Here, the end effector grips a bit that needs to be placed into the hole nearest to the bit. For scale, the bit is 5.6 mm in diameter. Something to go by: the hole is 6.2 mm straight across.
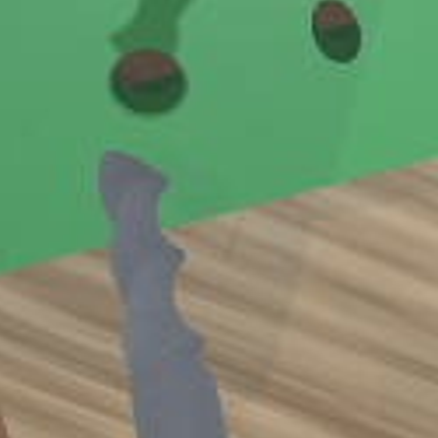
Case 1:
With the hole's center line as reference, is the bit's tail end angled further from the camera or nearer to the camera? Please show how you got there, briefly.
Leading end at [131, 172]
30 mm back along its center line: [163, 339]
If it were straight, that would be at [109, 420]
The difference has a component of 76.5 px nearer to the camera
At about 11.15 px/mm, that's 76.5 / 11.15 = 6.9 mm
Its tail end leans asin(6.9 / 30) = 13° that way, so its leading end points further from the camera
Final answer: Nearer
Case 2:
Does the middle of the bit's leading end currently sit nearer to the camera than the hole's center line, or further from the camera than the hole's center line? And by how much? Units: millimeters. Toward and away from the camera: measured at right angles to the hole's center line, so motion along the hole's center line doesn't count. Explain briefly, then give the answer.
Leading end at [131, 172], hole at [147, 84]
Gap along the axis ≈ 12.7 mm
Pushed straight in, it lands at [139, 84]
Its miss has a component of 1.0 px further from the camera
Scale that way ≈ 10.4 px/mm
Offset = 1.0 / 10.4 = 0.1 mm
Final answer: 0.1 mm further
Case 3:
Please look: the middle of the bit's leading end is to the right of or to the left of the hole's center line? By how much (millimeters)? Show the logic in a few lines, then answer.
Leading end at [131, 172], hole at [147, 84]
Gap along the axis ≈ 12.7 mm
Pushed straight in, it lands at [139, 84]
Its miss has a component of 8.2 px to the left
Scale that way ≈ 11.92 px/mm
Offset = 8.2 / 11.92 = 0.7 mm
Final answer: 0.7 mm left
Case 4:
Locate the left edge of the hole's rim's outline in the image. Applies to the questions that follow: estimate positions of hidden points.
[110, 80]
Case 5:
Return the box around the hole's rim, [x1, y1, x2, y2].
[110, 52, 184, 116]
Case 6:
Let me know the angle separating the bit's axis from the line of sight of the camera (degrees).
22
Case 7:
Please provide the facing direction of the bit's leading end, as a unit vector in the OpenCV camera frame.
[-0.13, -0.57, 0.81]
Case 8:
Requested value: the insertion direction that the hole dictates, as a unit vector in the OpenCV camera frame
[0.00, -0.74, 0.68]
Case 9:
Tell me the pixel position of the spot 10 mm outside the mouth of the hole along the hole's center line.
[142, 152]
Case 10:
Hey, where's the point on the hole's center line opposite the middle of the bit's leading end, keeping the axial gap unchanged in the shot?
[140, 171]
